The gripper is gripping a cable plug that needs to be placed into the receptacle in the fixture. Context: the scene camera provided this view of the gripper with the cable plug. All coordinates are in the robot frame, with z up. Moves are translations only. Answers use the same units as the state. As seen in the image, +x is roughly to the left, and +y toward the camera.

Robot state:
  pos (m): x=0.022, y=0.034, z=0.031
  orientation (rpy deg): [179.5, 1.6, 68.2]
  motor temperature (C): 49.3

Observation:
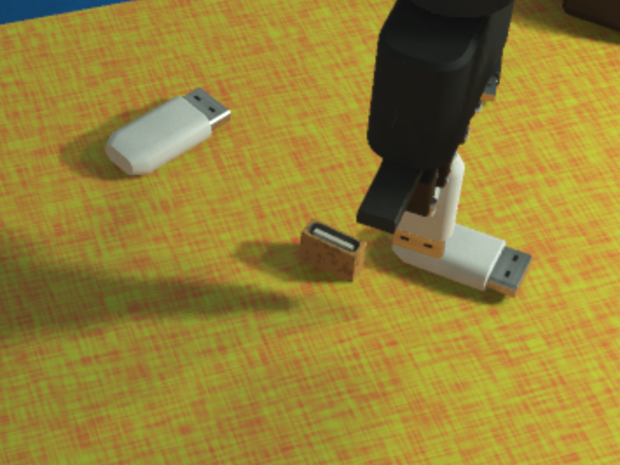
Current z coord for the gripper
0.031

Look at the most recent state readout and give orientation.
[179.5, 1.6, 68.2]

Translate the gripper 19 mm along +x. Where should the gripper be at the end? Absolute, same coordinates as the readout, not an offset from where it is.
x=0.041, y=0.034, z=0.031
